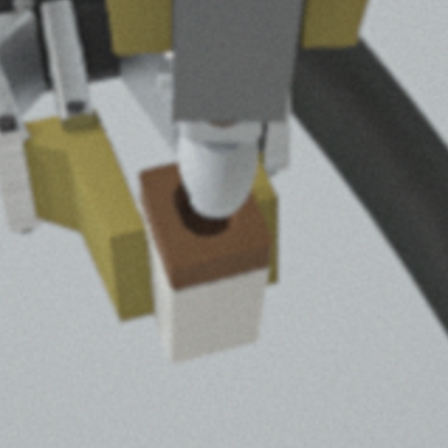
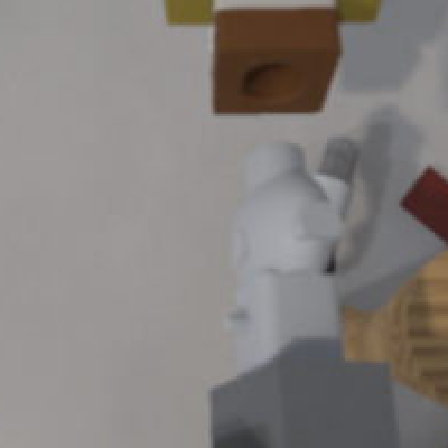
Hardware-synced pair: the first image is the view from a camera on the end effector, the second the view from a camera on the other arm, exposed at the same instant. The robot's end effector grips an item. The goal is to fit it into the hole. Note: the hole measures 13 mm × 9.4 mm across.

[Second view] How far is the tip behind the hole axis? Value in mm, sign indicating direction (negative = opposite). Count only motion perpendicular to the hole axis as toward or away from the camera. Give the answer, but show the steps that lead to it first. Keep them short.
The second view: tip at (274, 155), hole at (273, 84)
The first view: tip at (214, 190), hole at (204, 206)
Let g be the gap along the axis, d the offset away from the second view's camera, and s the offset to the right in the second view
s ≈ -0.7 mm
In the second view it looks 11.2 mm out along the axis: 0.89 g + 0.46 d = 11.2
In the first view it looks 2.6 mm out along the axis: 0.6 g - 0.71 d + 0.37 s = 2.6
Solving: g = 10.2 mm, d = 4.6 mm
Final answer: +4.6
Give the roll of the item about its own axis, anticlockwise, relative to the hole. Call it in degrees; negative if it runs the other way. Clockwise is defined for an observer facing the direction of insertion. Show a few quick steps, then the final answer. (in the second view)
Across its tip, its midline runs from (252, 153) to (296, 157)
Matched to the hole, that would run from (250, 156) to (297, 155)
So it's rolled about 16° clockwise
Final answer: -16
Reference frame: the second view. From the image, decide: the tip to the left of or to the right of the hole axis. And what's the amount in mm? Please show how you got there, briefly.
Tip at (274, 155), hole at (273, 84)
Gap along the axis ≈ 10.2 mm
Pushed straight in, it lands at (269, 97)
Its miss has a component of 4.2 px to the left
Scale that way ≈ 6.26 px/mm
Offset = 4.2 / 6.26 = 0.7 mm
Final answer: Left, 0.7 mm
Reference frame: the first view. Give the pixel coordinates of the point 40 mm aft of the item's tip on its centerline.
(226, 11)
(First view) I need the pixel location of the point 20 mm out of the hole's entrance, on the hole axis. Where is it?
(208, 131)
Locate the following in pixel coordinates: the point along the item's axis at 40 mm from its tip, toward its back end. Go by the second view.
(295, 431)
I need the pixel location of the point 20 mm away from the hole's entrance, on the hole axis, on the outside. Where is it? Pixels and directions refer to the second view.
(282, 205)
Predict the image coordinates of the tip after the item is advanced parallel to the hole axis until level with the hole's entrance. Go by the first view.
(211, 226)
